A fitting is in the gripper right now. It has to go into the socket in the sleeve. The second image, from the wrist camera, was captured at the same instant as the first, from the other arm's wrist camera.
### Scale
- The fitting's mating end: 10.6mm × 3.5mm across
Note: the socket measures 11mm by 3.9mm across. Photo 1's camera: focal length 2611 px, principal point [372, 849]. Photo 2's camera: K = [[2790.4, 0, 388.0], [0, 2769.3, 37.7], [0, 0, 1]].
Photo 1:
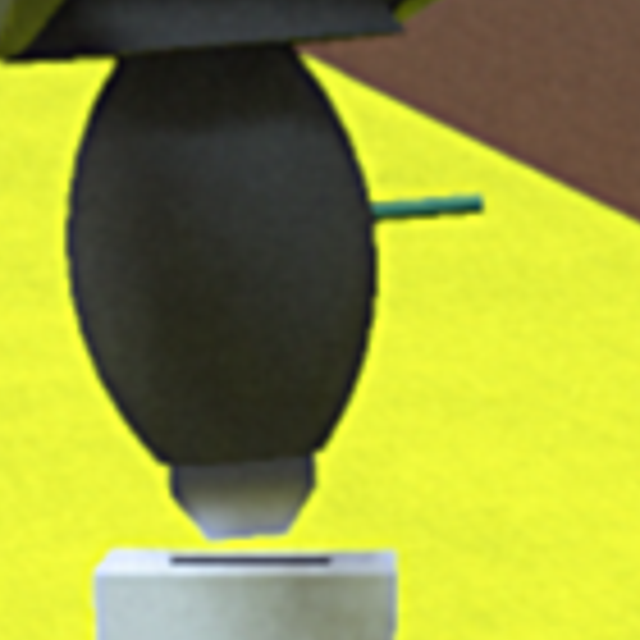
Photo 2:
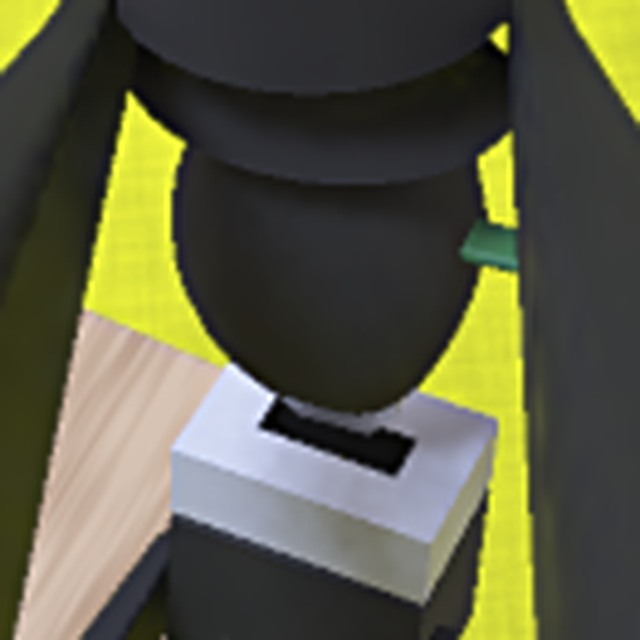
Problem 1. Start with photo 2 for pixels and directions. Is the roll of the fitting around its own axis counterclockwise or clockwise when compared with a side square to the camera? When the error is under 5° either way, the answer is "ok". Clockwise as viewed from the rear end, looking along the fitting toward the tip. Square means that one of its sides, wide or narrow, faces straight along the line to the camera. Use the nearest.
Clockwise

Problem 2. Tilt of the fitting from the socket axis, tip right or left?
Right

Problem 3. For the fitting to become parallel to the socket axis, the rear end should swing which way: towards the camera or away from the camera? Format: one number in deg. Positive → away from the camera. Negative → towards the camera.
1

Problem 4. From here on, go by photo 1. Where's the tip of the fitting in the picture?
[248, 536]

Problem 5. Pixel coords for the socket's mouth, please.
[249, 561]

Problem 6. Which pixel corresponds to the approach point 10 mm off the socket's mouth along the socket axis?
[248, 420]

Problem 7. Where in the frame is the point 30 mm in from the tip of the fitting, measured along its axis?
[209, 100]

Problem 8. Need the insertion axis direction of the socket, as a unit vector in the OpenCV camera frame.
[0.00, 0.97, 0.23]

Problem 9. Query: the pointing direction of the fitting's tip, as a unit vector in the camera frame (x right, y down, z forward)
[0.08, 0.96, 0.27]

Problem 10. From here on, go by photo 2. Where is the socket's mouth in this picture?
[337, 433]

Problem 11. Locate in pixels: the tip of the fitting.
[338, 415]

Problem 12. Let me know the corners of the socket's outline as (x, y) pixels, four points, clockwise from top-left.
[281, 393], [414, 440], [394, 475], [259, 426]

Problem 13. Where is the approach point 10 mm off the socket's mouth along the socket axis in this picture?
[344, 339]

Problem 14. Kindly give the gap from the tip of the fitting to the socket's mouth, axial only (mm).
1.8 mm

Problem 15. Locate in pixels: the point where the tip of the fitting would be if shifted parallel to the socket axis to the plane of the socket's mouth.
[337, 432]

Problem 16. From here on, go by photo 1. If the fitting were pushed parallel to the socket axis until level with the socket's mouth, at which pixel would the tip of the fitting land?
[249, 561]

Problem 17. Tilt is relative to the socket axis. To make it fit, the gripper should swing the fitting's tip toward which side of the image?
Left
